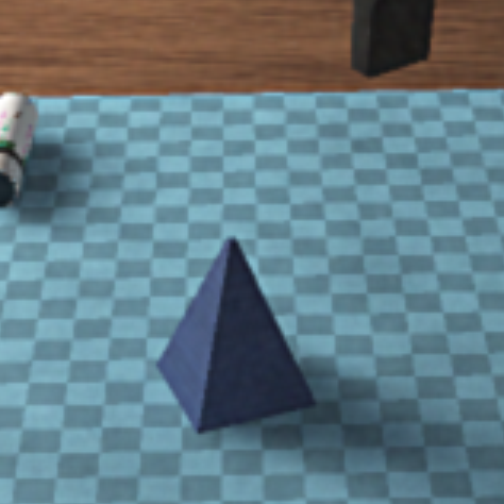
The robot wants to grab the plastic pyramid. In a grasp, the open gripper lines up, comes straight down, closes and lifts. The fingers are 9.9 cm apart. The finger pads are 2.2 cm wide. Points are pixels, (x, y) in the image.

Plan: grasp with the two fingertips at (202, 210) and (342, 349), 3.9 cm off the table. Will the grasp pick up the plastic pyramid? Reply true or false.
true
